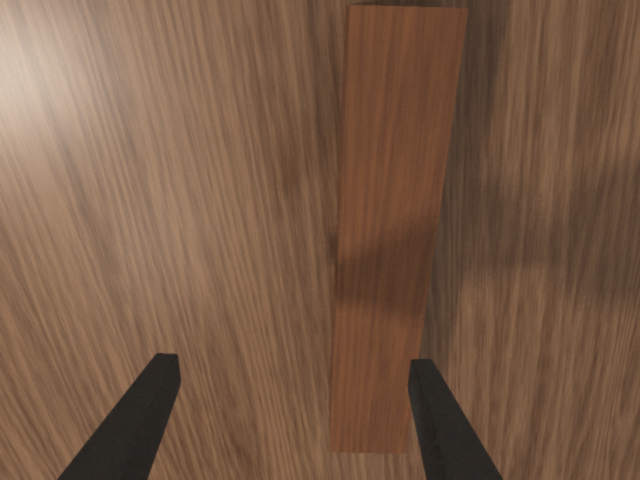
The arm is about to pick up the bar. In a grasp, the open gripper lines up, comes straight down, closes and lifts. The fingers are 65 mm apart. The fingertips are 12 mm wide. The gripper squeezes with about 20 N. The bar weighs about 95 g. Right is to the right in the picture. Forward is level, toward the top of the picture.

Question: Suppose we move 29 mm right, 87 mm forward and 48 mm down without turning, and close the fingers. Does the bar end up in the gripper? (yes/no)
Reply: yes
